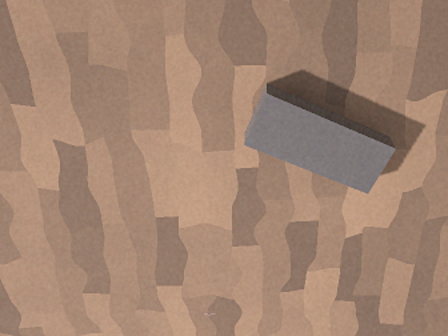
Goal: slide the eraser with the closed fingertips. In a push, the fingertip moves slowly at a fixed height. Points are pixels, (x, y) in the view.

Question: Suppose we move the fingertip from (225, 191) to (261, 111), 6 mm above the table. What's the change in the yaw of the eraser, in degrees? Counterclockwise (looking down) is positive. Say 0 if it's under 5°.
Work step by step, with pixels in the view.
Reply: In the view, it goes mostly up.
The center of mass is at (319, 140).
The push's line passes left of the center of mass.
Pushing up, left of the center of mass, turns it clockwise.
Answer: -36
